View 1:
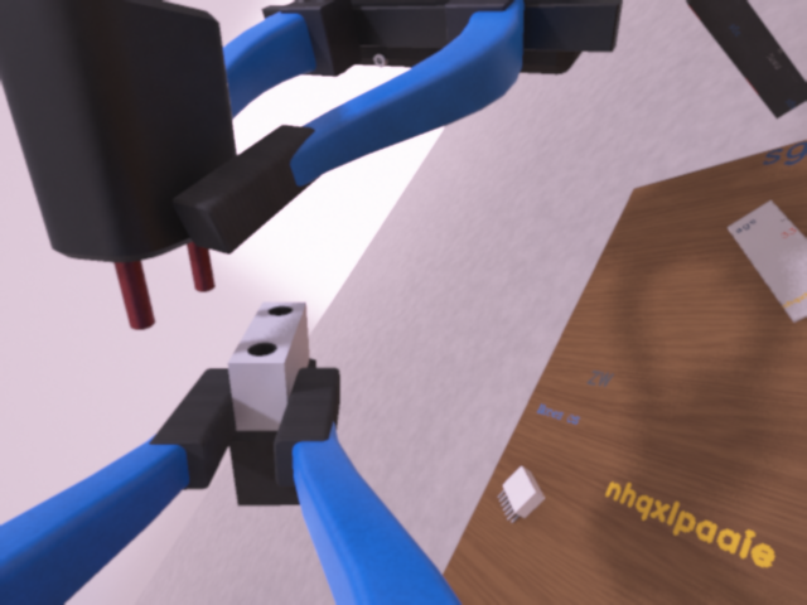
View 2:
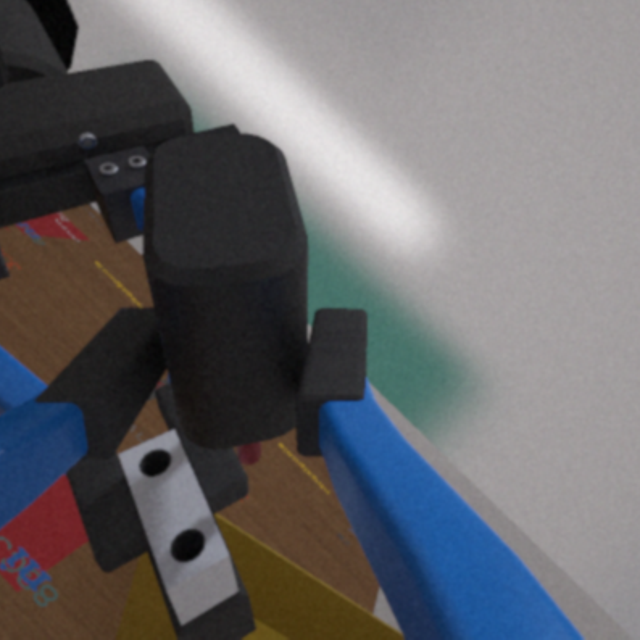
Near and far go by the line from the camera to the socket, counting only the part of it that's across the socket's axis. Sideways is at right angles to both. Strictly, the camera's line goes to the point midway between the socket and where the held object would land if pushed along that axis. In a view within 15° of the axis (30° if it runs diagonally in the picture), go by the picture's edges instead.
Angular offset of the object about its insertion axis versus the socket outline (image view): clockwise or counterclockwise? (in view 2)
clockwise
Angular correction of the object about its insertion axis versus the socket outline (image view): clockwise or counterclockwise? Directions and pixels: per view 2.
counterclockwise
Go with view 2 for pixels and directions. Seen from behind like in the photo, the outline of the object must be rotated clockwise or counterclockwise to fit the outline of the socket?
counterclockwise
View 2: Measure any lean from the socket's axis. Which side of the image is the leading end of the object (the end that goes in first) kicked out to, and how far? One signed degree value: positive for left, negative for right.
2°
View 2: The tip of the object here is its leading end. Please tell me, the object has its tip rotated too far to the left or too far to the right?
Too far to the left.
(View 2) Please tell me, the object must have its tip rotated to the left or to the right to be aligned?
To the right.
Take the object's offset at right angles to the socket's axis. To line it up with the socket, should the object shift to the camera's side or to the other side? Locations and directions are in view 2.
the camera's side
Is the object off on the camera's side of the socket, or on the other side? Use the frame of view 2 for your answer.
the other side
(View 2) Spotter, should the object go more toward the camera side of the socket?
Yes
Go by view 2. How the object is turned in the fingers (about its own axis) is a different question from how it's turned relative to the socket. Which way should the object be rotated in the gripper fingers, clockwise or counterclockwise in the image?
Clockwise
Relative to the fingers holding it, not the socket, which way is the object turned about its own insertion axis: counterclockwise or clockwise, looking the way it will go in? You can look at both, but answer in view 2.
Counterclockwise
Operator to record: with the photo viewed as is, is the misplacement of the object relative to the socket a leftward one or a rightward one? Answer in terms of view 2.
Rightward
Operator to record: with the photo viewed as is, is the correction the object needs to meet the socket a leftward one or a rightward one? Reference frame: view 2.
Leftward
